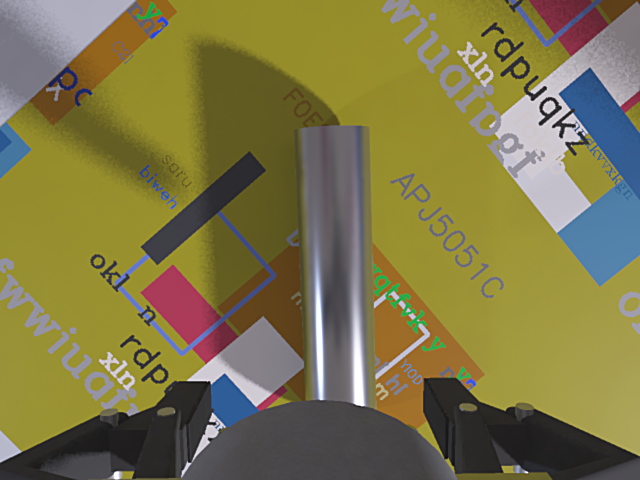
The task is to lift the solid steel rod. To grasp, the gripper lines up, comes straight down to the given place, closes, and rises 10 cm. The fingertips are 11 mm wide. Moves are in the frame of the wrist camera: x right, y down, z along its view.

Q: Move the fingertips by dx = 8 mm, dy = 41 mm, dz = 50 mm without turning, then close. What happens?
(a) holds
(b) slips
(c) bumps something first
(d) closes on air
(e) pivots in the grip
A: d
